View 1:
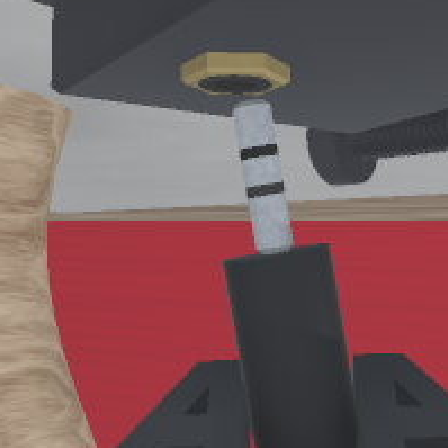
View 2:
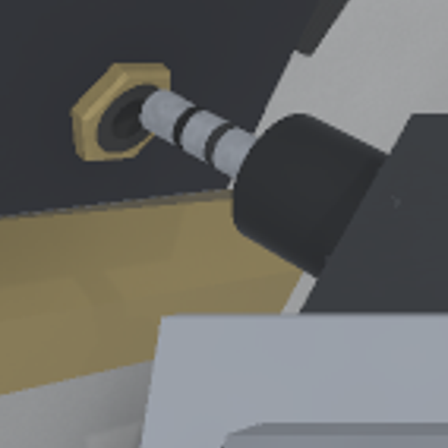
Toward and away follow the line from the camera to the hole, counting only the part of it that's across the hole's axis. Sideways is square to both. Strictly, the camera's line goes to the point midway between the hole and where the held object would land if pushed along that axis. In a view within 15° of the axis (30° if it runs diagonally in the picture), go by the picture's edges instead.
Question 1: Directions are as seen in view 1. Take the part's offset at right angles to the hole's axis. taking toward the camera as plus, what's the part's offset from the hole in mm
-1 mm
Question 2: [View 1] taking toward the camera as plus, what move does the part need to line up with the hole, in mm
+1 mm
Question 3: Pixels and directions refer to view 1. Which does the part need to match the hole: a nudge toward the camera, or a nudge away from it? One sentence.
It needs a nudge toward the camera.
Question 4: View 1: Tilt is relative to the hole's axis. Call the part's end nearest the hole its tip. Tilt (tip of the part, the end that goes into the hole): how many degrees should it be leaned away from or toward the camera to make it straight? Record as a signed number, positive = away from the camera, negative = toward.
6°
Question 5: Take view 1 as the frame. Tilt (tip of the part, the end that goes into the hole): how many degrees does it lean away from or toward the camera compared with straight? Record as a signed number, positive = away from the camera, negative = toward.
-6°
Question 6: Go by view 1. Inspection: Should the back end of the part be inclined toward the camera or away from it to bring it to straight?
The back end should be inclined 6° toward the camera.
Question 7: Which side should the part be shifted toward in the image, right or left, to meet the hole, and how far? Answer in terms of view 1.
Left, 1 mm
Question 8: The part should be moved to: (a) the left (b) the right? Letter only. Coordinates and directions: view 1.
a
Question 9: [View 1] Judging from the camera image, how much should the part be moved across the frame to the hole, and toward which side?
1 mm toward the left
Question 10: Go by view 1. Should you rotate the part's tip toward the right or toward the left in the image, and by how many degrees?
Toward the right, 10°
